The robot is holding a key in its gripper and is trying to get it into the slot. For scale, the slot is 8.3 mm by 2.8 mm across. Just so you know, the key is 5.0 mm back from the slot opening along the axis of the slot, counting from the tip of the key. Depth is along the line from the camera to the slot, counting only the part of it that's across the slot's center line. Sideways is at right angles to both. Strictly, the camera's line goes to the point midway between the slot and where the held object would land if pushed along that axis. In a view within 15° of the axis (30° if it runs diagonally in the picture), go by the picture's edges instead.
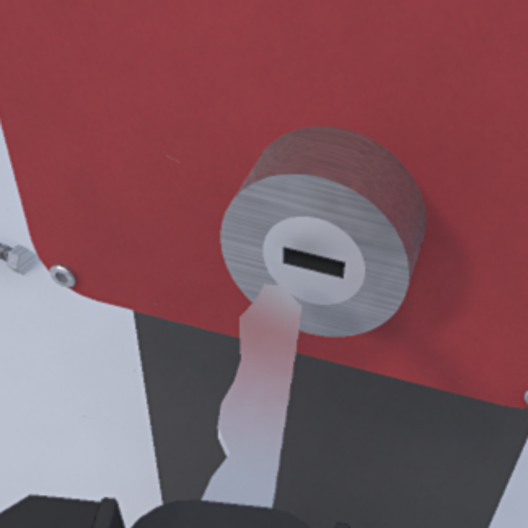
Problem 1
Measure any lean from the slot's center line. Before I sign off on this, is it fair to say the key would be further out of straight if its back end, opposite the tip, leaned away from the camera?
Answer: Yes
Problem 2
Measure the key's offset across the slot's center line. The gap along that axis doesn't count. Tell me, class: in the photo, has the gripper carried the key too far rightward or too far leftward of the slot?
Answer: It has carried it too far leftward.
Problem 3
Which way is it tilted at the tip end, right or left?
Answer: left
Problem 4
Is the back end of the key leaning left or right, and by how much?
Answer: Right, 12°
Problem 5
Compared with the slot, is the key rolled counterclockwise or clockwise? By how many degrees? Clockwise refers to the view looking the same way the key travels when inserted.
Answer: 1° clockwise
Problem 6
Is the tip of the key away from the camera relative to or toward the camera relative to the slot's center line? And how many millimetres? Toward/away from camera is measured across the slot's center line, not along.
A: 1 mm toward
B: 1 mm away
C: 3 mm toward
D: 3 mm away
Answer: D
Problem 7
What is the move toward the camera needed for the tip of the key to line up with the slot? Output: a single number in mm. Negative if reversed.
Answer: 3
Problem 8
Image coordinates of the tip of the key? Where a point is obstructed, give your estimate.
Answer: (273, 291)
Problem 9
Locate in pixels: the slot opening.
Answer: (313, 262)
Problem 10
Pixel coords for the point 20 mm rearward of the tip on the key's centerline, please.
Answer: (250, 419)
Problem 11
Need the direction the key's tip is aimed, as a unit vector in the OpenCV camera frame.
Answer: [0.05, -0.83, 0.56]
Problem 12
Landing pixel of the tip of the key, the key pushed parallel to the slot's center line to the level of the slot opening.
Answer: (285, 267)
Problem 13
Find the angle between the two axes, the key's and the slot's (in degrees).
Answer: 12
